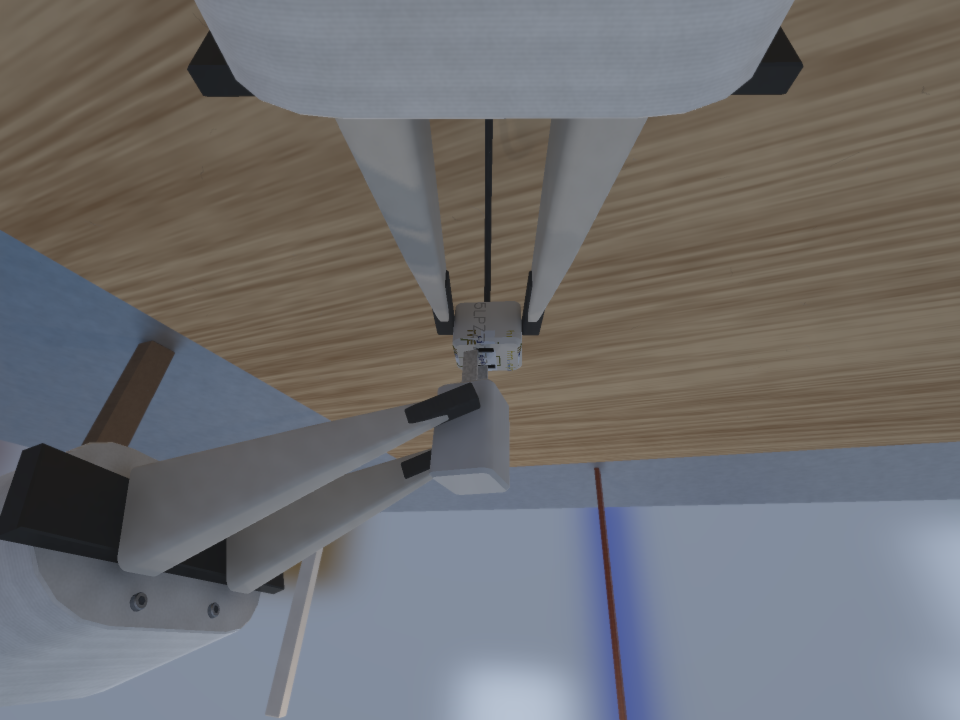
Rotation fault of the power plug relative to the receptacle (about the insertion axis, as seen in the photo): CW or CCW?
CCW
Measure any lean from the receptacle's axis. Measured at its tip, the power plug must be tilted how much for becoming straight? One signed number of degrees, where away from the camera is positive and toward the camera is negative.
+2°
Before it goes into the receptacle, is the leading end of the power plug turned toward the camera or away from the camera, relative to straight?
toward
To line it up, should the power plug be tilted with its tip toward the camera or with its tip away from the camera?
Tilt it 2° with its tip away from the camera.
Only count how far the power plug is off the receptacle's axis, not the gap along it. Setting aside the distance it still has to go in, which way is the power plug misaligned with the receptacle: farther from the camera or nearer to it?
Nearer
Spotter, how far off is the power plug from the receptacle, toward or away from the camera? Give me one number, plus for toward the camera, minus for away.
+3.1 mm
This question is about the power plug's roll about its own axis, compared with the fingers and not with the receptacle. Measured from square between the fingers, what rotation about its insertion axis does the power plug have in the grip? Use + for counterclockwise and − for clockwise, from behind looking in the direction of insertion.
13°
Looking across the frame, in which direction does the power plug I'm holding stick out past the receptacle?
To the left.
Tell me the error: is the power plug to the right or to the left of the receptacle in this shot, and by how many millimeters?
To the left, 4.2 millimeters
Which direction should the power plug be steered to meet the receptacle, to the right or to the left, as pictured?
It should be steered to the right.
